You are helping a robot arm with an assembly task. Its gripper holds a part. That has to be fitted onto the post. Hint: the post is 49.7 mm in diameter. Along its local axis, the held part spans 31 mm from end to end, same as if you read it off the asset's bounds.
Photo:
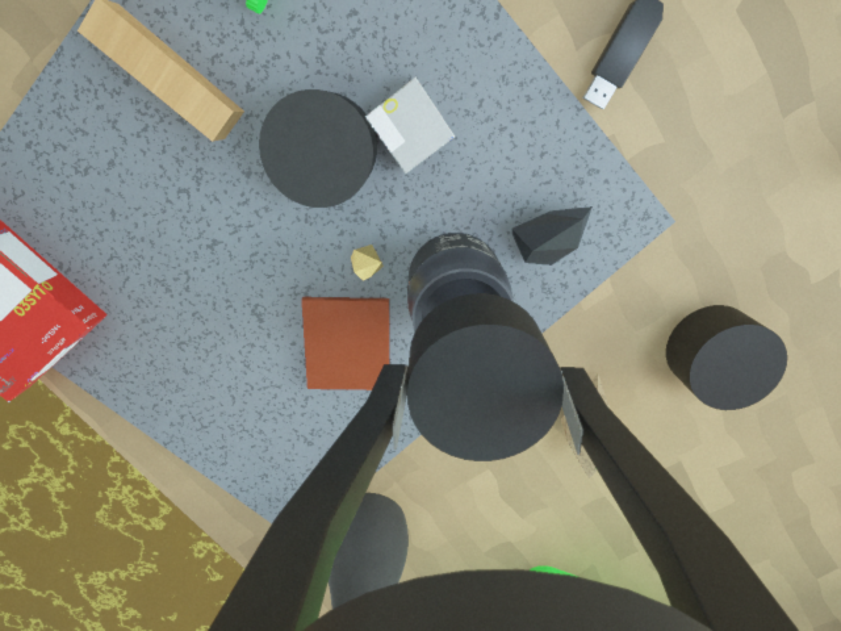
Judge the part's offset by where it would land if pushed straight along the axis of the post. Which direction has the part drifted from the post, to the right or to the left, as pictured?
It has drifted to the right.
